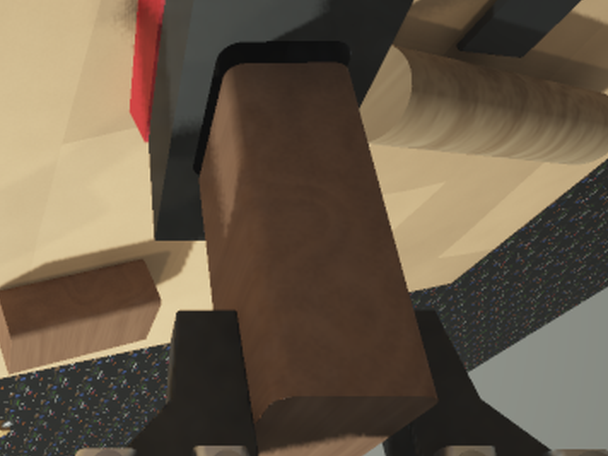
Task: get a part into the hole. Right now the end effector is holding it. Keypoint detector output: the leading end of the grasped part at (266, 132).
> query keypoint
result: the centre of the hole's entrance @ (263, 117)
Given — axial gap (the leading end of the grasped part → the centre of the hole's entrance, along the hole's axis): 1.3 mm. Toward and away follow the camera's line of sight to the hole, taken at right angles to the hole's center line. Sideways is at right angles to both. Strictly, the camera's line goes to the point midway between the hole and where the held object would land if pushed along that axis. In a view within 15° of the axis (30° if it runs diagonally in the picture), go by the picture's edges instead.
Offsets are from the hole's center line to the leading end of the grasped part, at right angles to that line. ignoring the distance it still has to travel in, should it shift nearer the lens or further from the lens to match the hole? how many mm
nearer the lens, 3 mm

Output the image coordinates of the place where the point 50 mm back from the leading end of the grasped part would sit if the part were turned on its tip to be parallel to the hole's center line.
(311, 393)

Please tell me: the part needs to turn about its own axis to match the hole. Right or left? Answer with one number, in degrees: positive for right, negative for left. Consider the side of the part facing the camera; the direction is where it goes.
0

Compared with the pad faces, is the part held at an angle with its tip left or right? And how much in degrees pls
0°

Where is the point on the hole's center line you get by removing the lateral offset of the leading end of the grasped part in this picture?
(264, 123)

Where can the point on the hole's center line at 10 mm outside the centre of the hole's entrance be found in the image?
(271, 161)

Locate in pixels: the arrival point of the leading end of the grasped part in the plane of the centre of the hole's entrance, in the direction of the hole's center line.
(265, 127)

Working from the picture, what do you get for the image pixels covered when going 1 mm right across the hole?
5.8

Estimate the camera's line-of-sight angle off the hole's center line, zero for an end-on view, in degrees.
48°
